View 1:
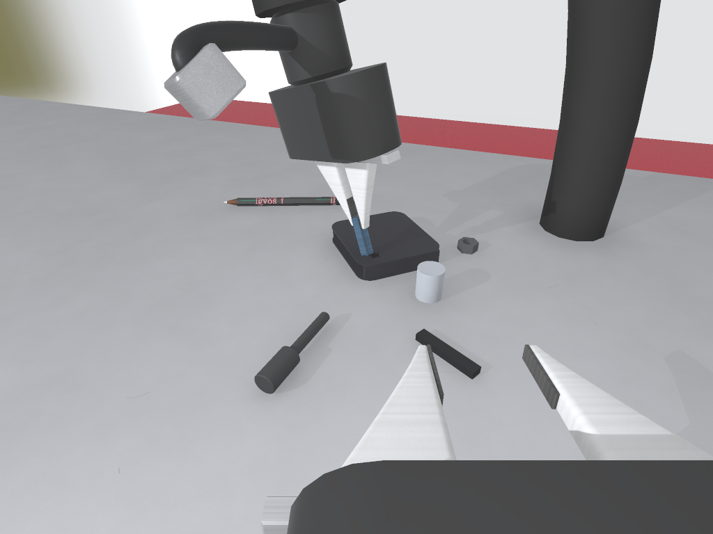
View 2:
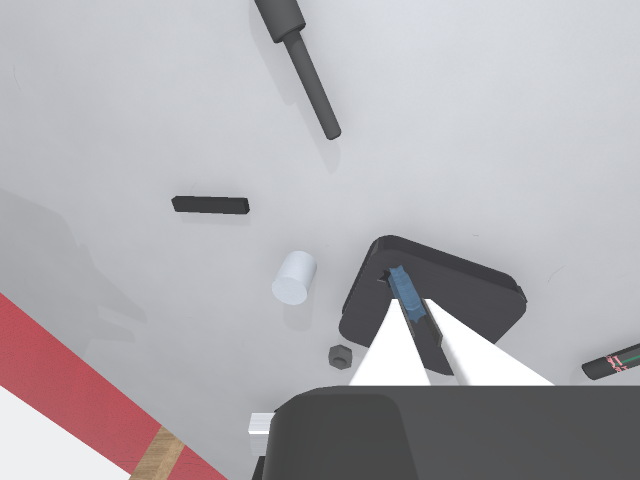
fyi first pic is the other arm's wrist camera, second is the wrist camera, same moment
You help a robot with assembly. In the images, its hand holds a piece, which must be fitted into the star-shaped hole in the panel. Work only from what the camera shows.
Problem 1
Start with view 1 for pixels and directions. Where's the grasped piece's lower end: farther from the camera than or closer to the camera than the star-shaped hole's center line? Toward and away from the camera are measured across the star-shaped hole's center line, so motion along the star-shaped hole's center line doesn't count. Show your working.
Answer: View 1: tip at (367, 253), star-shaped hole at (374, 254)
View 2: tip at (396, 272), star-shaped hole at (390, 278)
Let g be the gap along the axis, d the offset away from view 1's camera, and s the offset to the right in view 1
s ≈ -5.7 mm
In view 1 it looks 0.4 mm out along the axis: 0.86 g + 0.52 d + 0.01 s = 0.4
In view 2 it looks 3.2 mm across the axis (right is positive): 0.72 d - 0.69 s = 3.2
Solving: g = 1.1 mm, d = -1.0 mm
Answer: closer
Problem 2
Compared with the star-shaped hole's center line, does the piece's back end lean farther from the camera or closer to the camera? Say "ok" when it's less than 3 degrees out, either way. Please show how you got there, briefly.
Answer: Tip at (367, 253)
30 mm back along its center line: (358, 220)
If it were straight, that would be at (367, 221)
The difference has a component of 1.4 px farther from the camera
At about 0.57 px/mm, that's 1.4 / 0.57 = 2.5 mm
Its back end leans asin(2.5 / 30) = 5° that way, so its tip points closer to the camera
Answer: farther
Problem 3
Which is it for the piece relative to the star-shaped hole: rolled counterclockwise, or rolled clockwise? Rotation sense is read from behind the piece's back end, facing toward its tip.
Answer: counterclockwise
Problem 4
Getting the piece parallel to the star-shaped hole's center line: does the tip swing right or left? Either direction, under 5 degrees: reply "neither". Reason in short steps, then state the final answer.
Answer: Tip at (367, 253)
30 mm back along its center line: (358, 220)
If it were straight, that would be at (367, 221)
The difference has a component of 9.0 px left
At about 1.27 px/mm, that's 9.0 / 1.27 = 7.1 mm
Its back end leans asin(7.1 / 30) = 14° that way, so its tip points right
Answer: left
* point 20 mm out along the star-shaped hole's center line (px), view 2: (389, 304)
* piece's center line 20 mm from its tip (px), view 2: (406, 295)
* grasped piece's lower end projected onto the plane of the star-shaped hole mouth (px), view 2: (396, 271)
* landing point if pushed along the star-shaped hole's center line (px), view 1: (367, 255)
